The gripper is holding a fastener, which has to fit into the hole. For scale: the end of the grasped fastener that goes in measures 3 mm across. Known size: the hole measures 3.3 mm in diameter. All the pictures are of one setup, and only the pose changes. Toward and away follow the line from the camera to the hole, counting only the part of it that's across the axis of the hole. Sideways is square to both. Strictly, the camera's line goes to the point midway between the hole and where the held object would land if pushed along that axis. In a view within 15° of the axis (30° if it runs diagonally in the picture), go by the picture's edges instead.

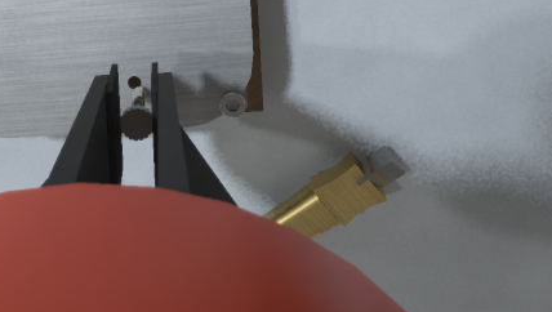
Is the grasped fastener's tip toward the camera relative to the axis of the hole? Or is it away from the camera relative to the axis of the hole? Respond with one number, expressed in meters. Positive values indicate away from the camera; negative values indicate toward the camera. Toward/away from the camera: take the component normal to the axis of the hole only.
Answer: 0.0012
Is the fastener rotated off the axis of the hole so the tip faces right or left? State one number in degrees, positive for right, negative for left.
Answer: -4.8
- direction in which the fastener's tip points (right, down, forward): [0.05, -0.29, 0.95]

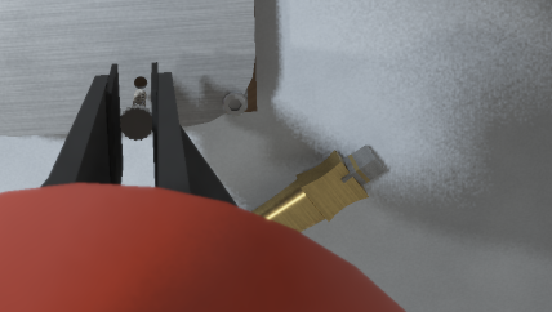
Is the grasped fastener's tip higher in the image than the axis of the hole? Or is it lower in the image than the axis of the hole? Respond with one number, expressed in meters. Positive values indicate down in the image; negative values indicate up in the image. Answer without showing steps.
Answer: 0.0009
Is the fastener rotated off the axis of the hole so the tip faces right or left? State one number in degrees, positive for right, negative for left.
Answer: 0.4
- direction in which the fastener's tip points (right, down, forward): [0.06, -0.27, 0.96]

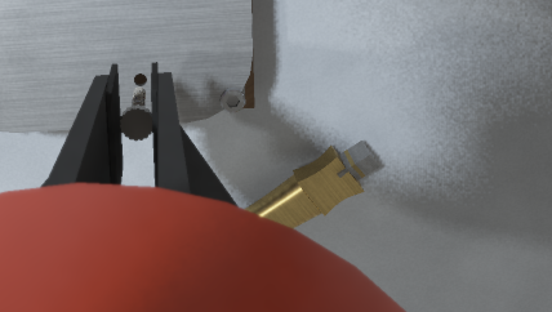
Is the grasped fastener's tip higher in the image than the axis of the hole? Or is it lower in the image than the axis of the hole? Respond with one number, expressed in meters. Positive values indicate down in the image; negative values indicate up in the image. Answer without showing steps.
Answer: 0.0000
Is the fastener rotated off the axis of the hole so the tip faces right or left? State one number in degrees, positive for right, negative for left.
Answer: 0.0
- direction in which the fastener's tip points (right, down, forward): [0.05, -0.29, 0.95]

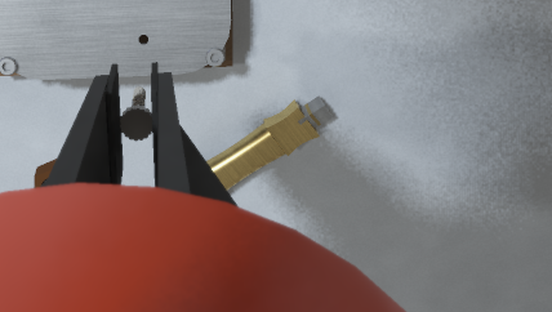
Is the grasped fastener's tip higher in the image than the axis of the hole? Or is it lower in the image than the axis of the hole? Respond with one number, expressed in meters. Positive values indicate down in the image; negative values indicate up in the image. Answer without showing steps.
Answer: -0.0010
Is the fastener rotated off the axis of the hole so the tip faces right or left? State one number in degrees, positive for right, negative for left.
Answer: 0.0
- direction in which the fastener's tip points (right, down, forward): [0.05, -0.29, 0.95]

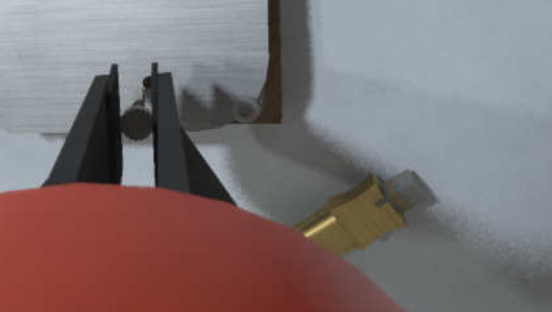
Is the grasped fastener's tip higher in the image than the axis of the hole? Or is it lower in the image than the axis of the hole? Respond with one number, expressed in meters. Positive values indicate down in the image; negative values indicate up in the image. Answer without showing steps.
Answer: 0.0019
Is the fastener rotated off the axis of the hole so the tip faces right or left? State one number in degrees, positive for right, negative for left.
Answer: -10.9
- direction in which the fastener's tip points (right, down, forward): [0.05, -0.29, 0.95]

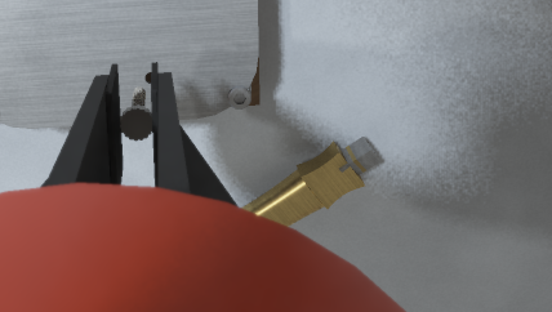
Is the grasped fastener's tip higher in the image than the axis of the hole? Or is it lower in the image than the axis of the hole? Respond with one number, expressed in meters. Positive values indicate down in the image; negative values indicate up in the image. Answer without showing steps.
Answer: -0.0017
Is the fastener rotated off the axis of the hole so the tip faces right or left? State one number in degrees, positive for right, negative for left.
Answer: 0.0
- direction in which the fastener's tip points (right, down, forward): [0.05, -0.29, 0.95]
